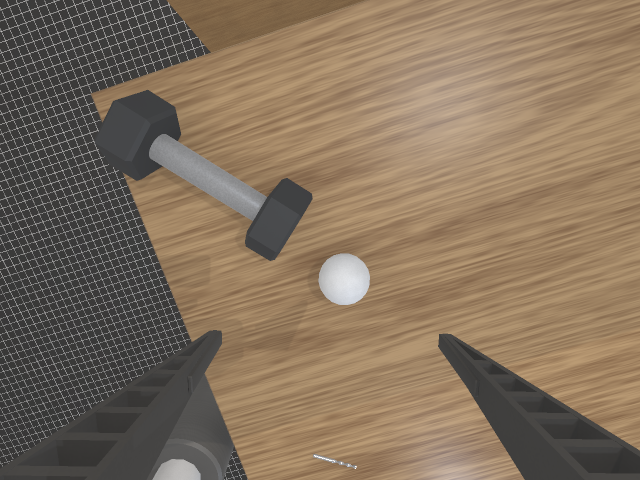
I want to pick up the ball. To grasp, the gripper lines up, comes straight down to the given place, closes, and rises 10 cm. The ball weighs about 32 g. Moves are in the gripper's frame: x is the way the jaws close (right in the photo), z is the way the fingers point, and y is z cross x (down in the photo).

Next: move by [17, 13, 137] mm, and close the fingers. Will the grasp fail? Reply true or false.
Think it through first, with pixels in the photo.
Open fingertips: [289, 276] and [400, 278]
Their height above the table: 39 mm
Way in: clear.
The fingers overlap it by 7 mm from their tips.
They meet a corner or a slope.
That's too steep for friction to hold.
Answer: true

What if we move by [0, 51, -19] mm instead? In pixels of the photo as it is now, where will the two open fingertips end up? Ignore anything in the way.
[213, 474] and [444, 477]

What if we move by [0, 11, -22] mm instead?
[206, 390] and [455, 393]

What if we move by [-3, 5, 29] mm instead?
[232, 319] and [412, 322]

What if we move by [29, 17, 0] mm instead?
[287, 373] and [498, 376]

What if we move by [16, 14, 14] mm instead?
[263, 350] and [458, 353]

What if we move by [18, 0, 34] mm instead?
[273, 307] and [448, 310]

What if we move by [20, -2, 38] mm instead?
[278, 301] and [450, 304]

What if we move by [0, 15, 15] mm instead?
[232, 351] and [425, 354]
